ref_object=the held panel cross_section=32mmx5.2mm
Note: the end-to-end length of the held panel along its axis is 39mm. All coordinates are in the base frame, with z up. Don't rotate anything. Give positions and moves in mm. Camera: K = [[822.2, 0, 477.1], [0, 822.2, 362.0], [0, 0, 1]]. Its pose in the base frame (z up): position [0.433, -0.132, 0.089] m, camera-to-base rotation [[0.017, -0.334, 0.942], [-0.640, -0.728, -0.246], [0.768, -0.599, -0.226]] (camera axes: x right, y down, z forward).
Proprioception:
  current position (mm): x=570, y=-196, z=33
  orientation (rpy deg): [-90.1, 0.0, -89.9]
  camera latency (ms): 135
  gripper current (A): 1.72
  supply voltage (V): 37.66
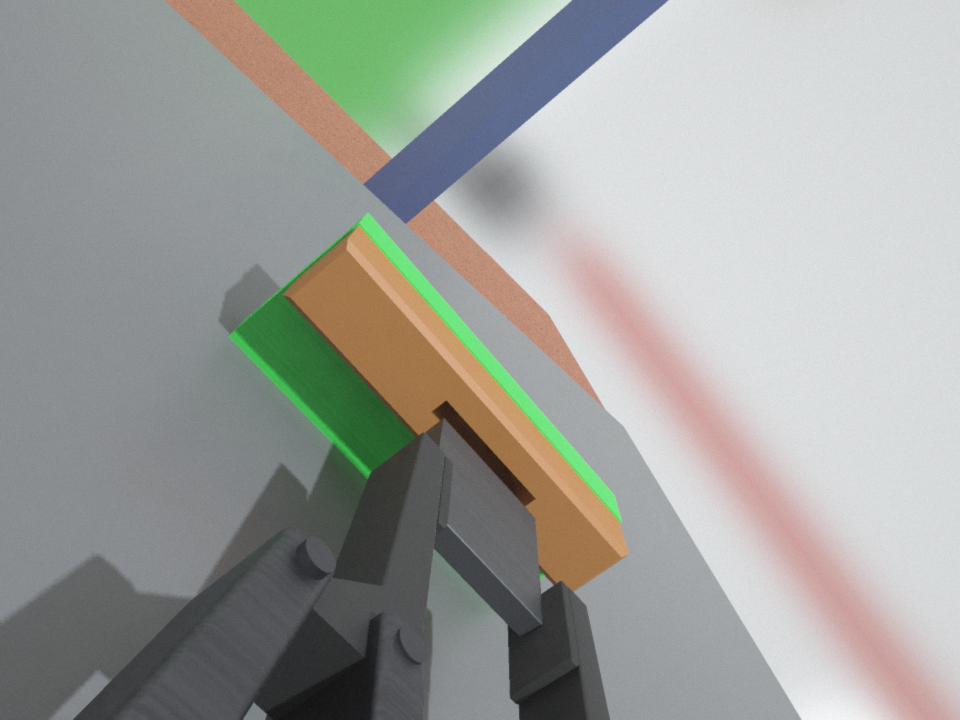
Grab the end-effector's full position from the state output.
x=570, y=-196, z=33

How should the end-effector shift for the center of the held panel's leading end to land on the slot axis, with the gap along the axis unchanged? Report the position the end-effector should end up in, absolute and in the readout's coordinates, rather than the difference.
x=570, y=-196, z=33
